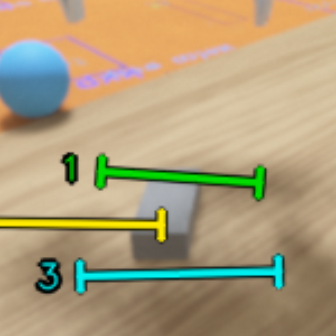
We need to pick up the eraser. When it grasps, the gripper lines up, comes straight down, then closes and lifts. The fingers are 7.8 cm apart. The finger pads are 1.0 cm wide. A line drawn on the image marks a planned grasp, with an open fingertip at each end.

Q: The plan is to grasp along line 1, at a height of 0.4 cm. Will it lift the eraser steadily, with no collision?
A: No
